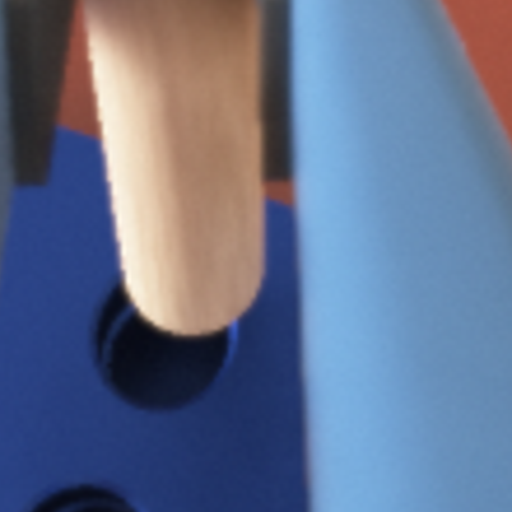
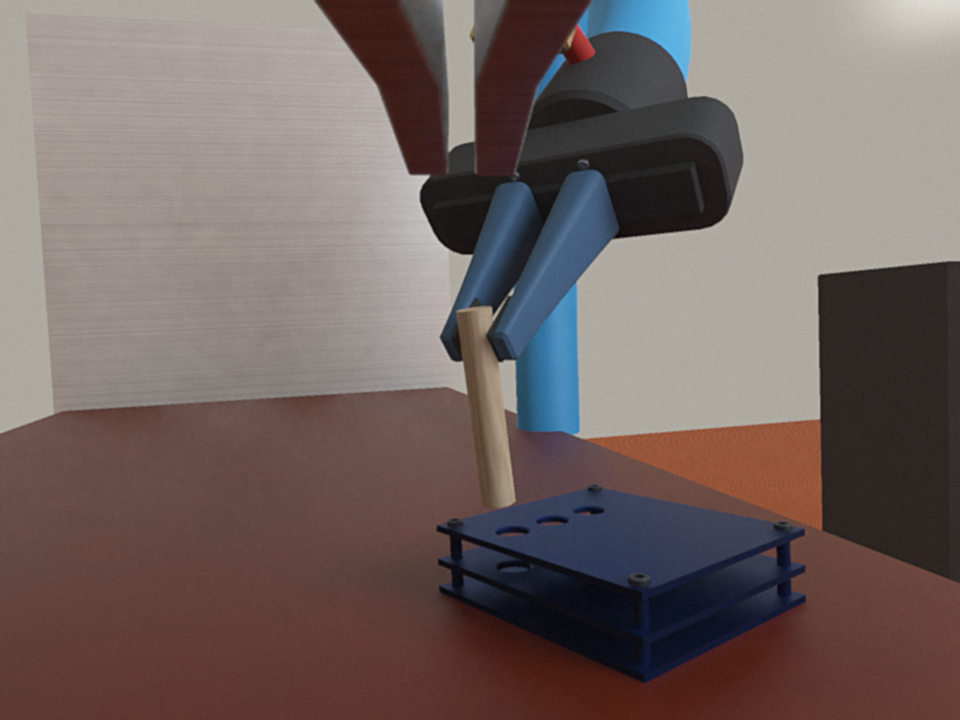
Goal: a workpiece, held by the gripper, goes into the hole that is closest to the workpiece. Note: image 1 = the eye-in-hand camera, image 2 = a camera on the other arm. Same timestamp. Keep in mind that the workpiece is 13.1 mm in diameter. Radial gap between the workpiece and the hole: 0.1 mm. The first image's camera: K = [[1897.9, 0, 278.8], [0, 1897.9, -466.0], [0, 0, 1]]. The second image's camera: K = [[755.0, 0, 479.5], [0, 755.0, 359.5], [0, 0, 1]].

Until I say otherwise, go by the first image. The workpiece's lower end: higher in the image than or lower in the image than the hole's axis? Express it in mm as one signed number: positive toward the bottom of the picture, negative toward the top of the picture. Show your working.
Bottom at [194, 264], hole at [163, 331]
Gap along the axis ≈ 11.9 mm
Pushed straight in, it lands at [199, 294]
Its miss has a component of 36.9 px toward the top of the picture
Scale that way ≈ 10.64 px/mm
Offset = 36.9 / 10.64 = 3.5 mm
Final answer: -3.5

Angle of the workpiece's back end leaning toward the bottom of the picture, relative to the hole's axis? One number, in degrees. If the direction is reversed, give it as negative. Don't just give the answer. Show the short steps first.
Bottom at [194, 264]
30 mm back along its center line: [181, 119]
If it were straight, that would be at [176, 169]
The difference has a component of 51.1 px toward the top of the picture
At about 12.2 px/mm, that's 51.1 / 12.2 = 4.2 mm
Its back end leans asin(4.2 / 30) = 8° that way, so its bottom points toward the bottom of the picture
Final answer: -8

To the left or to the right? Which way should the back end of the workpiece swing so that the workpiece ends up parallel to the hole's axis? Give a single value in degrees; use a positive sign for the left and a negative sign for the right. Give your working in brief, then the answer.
Bottom at [194, 264]
30 mm back along its center line: [181, 119]
If it were straight, that would be at [176, 169]
The difference has a component of 3.4 px to the right
At about 12.14 px/mm, that's 3.4 / 12.14 = 0.3 mm
Its back end leans asin(0.3 / 30) = 1° that way, so its bottom points to the left
Final answer: 1

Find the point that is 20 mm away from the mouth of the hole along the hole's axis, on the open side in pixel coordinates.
[149, 281]

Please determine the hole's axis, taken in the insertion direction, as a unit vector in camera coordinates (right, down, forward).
[0.01, 0.57, 0.82]

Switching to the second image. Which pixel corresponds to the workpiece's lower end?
[498, 501]

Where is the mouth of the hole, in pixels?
[512, 530]

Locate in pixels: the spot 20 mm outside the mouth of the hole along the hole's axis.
[510, 480]

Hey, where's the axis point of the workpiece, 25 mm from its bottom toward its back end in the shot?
[490, 439]

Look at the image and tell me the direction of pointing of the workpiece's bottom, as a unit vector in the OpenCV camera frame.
[0.12, 0.98, 0.16]

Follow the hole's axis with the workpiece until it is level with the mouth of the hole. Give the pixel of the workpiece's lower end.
[499, 532]

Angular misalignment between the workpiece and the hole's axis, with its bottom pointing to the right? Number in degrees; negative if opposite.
5

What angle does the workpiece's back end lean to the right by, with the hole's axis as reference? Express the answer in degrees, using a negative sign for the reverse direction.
-5

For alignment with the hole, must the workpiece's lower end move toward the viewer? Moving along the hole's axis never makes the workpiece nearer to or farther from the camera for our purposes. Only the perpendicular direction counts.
no

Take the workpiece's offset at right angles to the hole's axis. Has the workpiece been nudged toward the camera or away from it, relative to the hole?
Toward it
